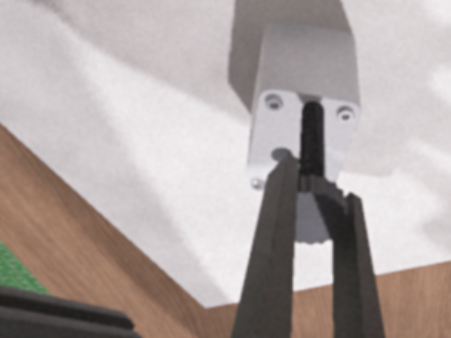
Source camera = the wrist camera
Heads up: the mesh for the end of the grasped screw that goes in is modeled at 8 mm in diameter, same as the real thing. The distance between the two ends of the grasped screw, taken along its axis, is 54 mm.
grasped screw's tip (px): x=313, y=110
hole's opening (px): x=281, y=155
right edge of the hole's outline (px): x=293, y=155
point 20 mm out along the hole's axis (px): x=279, y=196
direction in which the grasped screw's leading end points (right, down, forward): [-0.02, -0.67, 0.75]
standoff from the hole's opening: 0.0035 m
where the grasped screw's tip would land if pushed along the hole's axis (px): x=313, y=103

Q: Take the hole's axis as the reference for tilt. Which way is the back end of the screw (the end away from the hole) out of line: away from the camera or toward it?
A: Toward it

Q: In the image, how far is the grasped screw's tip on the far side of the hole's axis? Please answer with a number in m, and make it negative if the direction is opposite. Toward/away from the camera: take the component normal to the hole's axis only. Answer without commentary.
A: -0.0257
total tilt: 10.0°
